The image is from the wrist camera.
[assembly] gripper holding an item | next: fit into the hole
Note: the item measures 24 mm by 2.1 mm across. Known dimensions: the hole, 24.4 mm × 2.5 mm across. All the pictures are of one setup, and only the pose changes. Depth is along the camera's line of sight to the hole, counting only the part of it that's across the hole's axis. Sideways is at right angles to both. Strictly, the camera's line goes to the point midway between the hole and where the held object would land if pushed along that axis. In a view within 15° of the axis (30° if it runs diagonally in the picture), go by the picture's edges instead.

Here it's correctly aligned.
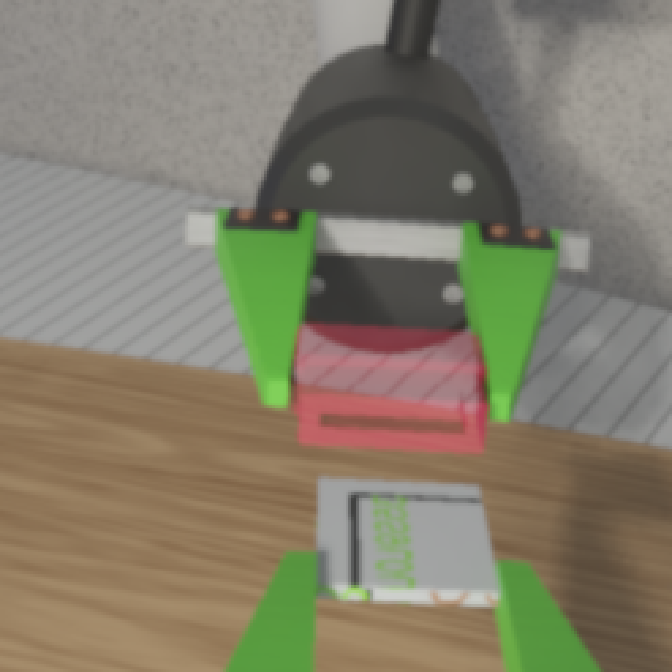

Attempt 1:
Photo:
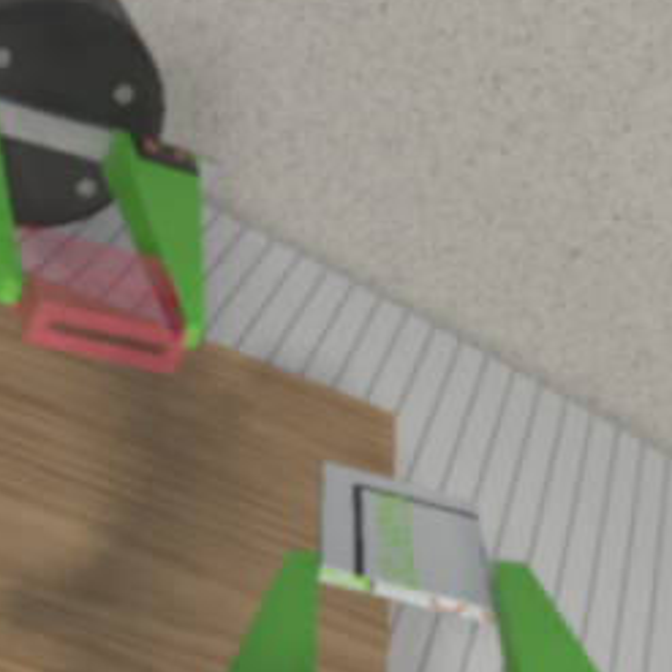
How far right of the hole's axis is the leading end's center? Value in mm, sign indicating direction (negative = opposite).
+33.2

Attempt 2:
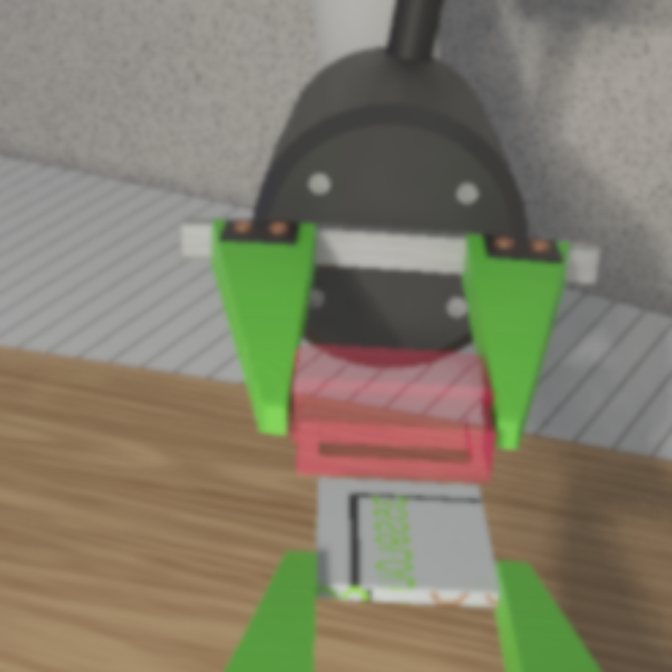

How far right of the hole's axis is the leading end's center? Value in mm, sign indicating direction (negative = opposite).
0.0

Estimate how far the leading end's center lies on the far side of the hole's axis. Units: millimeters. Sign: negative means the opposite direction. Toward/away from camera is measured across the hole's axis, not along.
0.0

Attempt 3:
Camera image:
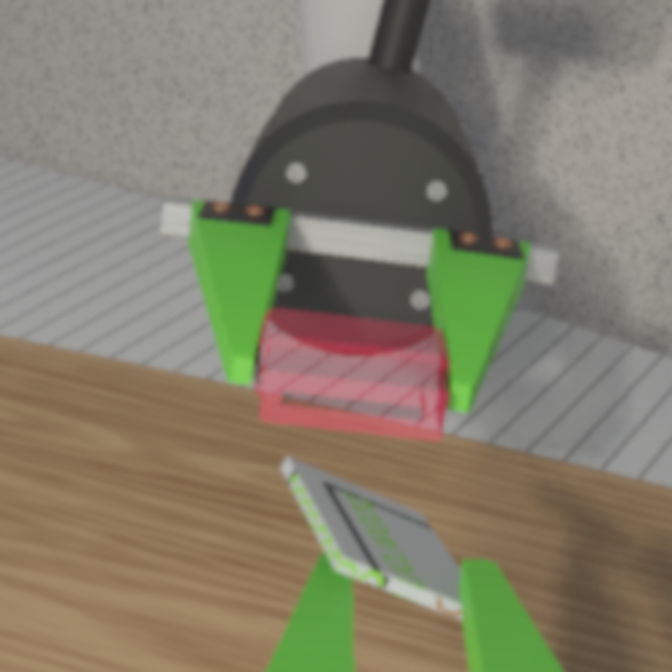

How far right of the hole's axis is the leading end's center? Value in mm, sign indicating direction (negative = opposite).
-0.7

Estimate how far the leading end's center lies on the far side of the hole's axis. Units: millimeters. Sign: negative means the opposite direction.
+2.3

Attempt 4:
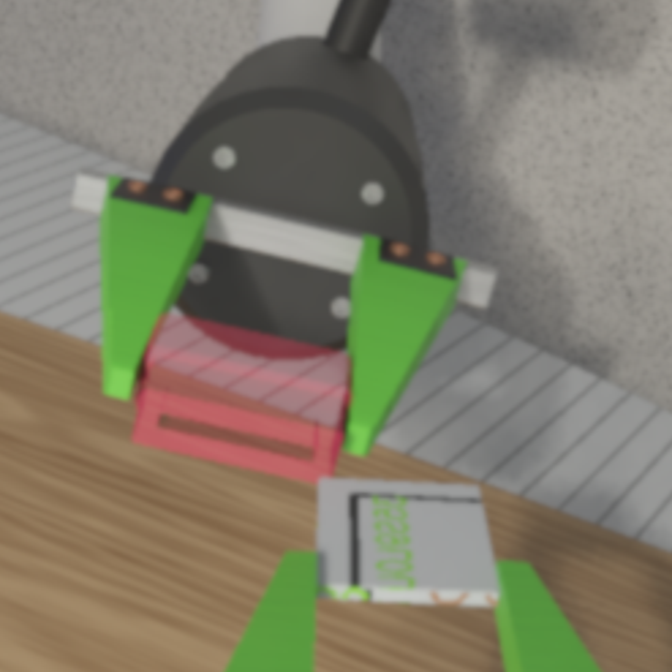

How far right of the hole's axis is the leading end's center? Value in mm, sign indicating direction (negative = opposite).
+24.5

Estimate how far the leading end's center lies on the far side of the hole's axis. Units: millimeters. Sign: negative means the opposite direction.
+5.5

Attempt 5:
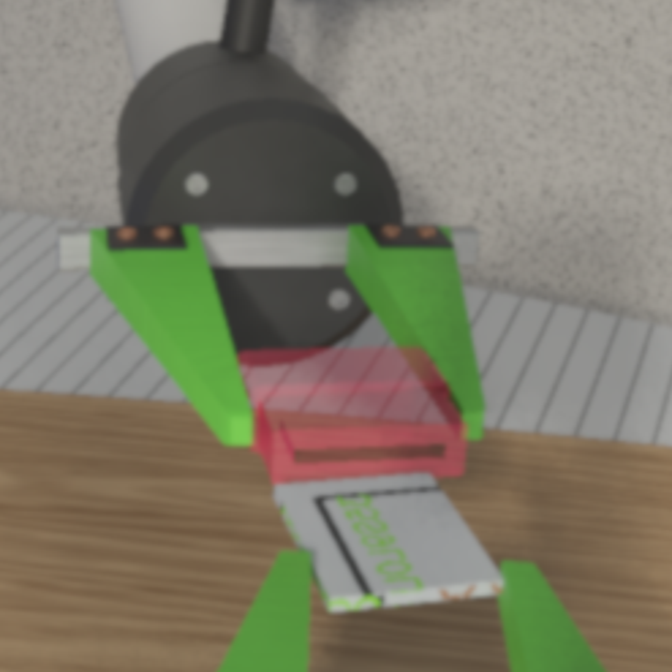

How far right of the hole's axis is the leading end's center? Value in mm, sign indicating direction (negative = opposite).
-4.7

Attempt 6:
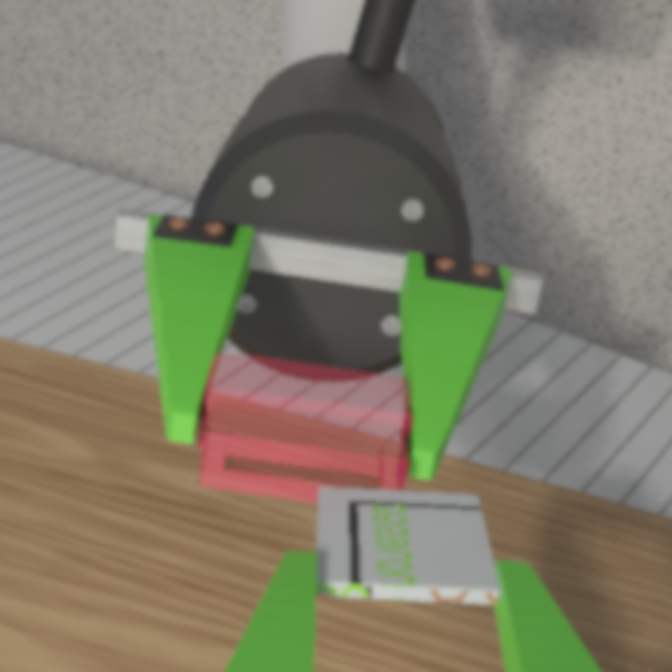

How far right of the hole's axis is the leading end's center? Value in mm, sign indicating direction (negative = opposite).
+14.2

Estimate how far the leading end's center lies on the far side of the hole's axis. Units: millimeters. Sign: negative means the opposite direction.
+2.5

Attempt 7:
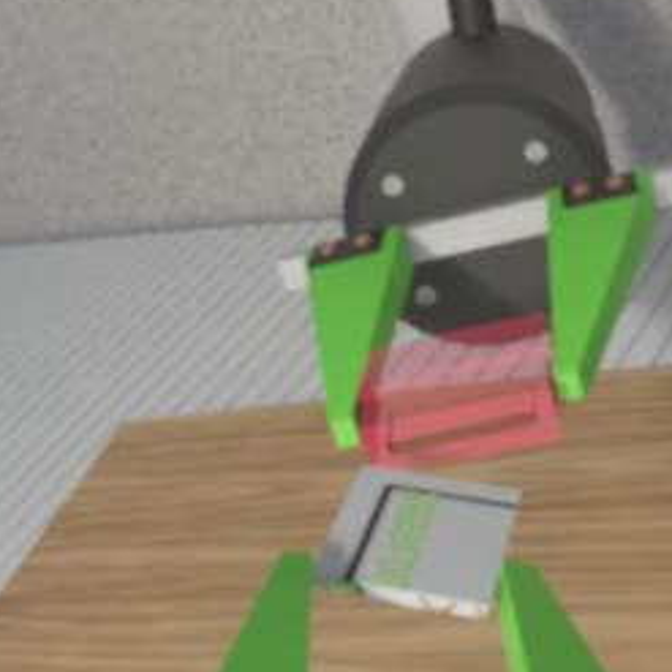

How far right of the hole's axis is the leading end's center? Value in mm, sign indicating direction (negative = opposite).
-2.6

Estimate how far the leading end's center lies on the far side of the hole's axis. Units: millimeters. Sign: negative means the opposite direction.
+1.2
